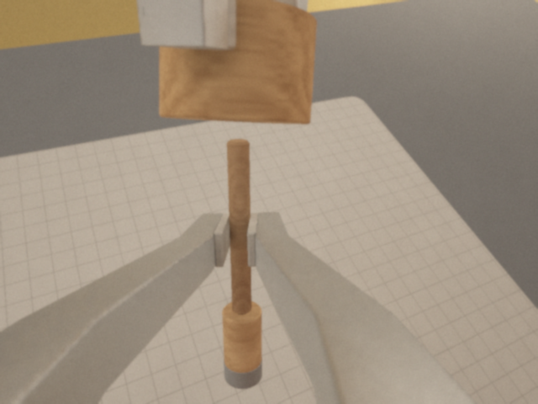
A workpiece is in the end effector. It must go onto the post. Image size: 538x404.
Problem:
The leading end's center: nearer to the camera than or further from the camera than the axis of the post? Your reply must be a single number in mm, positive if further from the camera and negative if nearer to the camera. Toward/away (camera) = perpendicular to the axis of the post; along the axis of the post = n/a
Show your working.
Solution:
Leading end at [236, 120], post at [238, 140]
Gap along the axis ≈ 12.3 mm
Pushed straight on, it lands at [237, 179]
Its miss has a component of 37.7 px nearer to the camera
Scale that way ≈ 0.89 px/mm
Offset = 37.7 / 0.89 = 42.4 mm
So: -42.4
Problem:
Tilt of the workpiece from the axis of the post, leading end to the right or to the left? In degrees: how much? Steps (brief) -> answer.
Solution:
Leading end at [236, 120]
10 mm back along its center line: [237, 68]
If it were straight, that would be at [235, 67]
The difference has a component of 2.8 px to the right
At about 5.19 px/mm, that's 2.8 / 5.19 = 0.5 mm
Its tail end leans asin(0.5 / 10) = 3° that way, so its leading end points to the left
So: Left, 3°
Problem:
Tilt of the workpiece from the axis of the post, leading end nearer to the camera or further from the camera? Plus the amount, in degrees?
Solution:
Nearer, 9°
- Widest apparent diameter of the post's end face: 18 px
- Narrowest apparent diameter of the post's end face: 4 px
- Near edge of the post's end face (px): [238, 142]
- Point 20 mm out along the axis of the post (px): [236, 72]
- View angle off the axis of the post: 79°
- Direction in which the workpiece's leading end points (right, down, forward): [-0.05, 0.98, 0.18]
